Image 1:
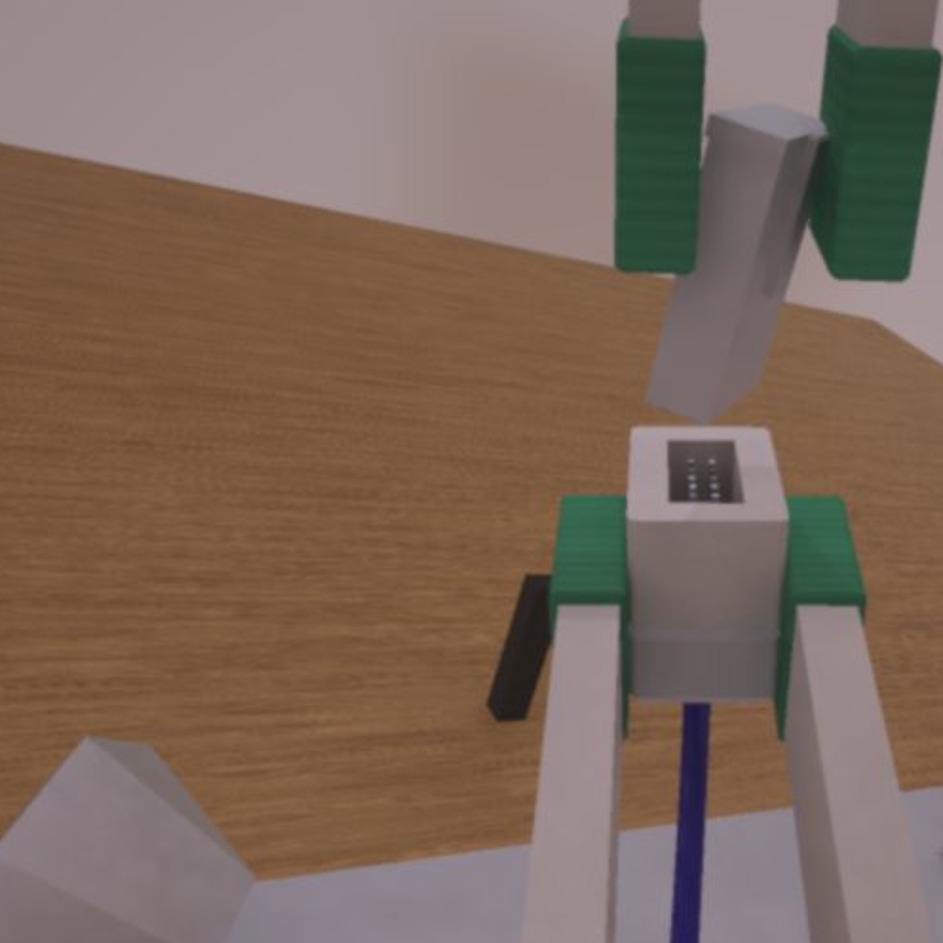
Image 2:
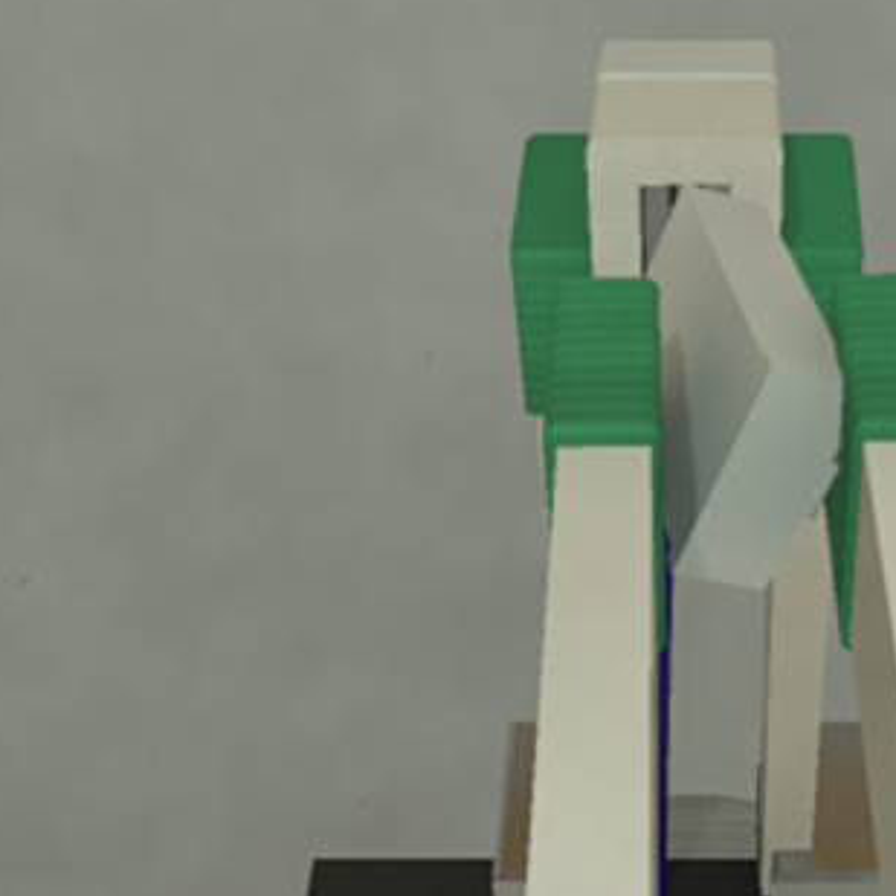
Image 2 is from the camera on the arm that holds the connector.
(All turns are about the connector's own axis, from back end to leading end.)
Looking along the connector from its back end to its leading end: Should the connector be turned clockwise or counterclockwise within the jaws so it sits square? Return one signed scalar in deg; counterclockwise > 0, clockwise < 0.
+22.7
